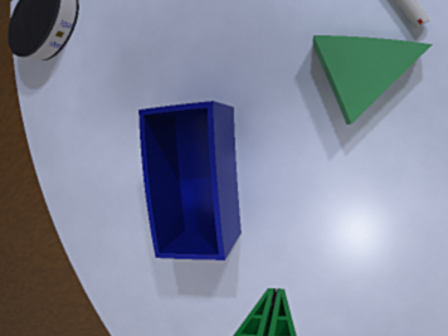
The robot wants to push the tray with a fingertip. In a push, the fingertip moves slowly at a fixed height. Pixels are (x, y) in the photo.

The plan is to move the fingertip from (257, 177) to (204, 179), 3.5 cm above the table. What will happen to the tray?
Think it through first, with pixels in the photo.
In the photo, it goes mostly left.
The center of mass is at (195, 177). Projected to the push's height, it's at (190, 179).
The push's line passes through the center of mass.
Pushing left, through the center of mass, slides it with almost no turn.
Answer: It slides along with almost no turn.
